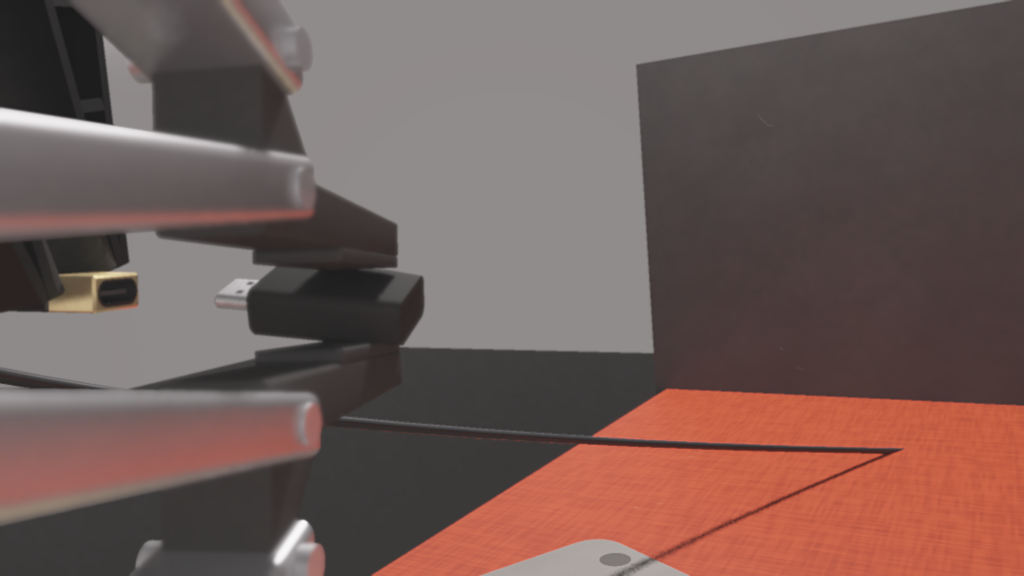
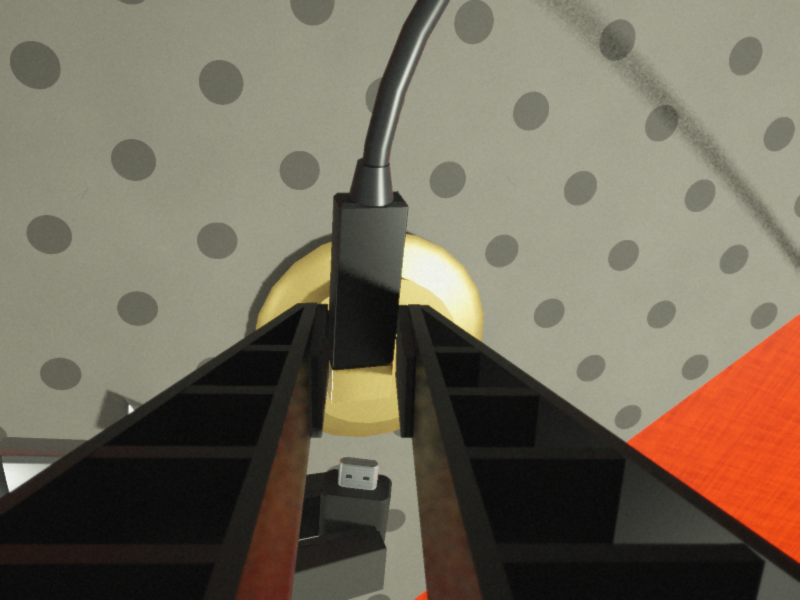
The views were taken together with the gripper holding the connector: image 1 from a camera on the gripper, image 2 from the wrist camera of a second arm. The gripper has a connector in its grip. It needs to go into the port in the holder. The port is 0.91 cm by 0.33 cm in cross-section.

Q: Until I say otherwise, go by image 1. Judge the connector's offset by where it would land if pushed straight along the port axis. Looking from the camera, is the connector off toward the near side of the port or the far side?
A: Far side
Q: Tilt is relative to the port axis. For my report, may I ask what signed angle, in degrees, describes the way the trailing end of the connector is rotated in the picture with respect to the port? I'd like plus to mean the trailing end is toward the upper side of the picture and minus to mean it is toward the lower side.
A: -4°
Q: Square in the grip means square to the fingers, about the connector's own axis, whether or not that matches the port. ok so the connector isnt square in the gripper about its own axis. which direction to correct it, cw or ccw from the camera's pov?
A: cw
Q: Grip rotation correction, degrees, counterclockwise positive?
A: -23°
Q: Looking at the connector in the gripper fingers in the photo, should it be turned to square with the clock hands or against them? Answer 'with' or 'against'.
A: with
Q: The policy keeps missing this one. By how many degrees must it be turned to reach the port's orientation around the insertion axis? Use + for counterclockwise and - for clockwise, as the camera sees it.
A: -19°
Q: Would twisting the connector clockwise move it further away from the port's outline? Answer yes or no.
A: No
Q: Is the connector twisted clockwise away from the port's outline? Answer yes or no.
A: No
